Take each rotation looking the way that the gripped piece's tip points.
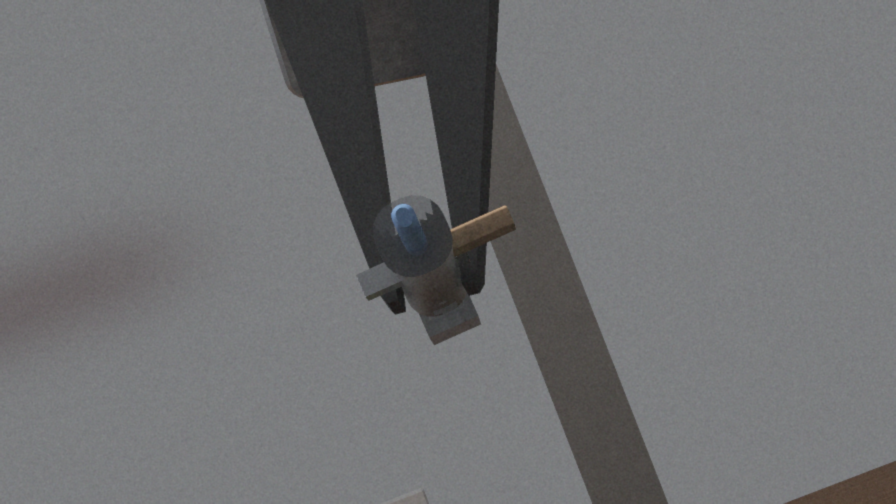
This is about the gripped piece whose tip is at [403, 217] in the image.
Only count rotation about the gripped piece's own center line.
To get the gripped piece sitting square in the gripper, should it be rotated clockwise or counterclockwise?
Counterclockwise
